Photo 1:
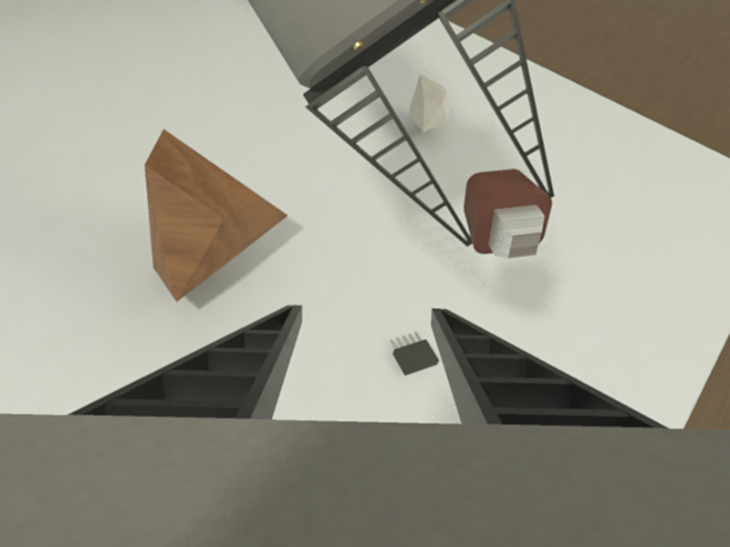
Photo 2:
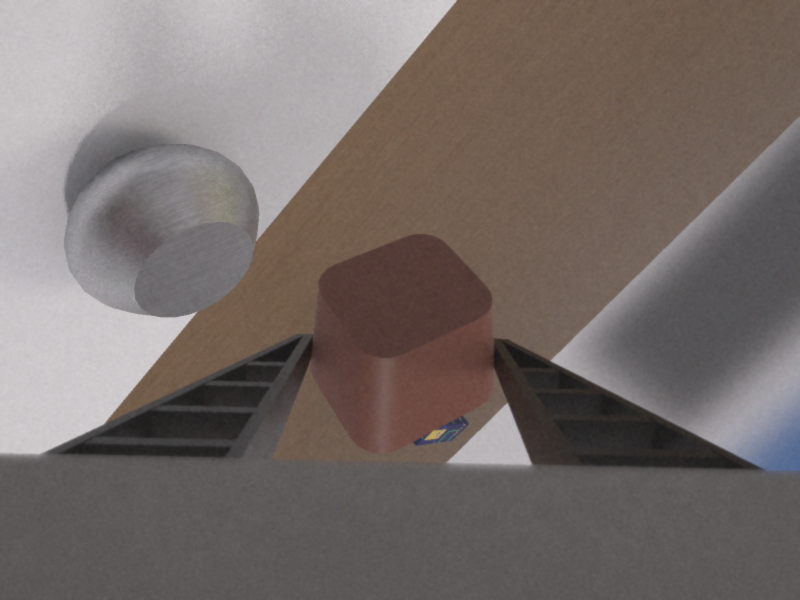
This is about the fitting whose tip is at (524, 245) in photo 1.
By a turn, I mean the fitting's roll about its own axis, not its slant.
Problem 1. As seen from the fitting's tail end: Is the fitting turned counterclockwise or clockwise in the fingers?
counterclockwise

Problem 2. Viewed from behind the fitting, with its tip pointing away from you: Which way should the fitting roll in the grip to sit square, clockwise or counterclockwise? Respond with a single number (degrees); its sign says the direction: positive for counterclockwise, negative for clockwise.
-32
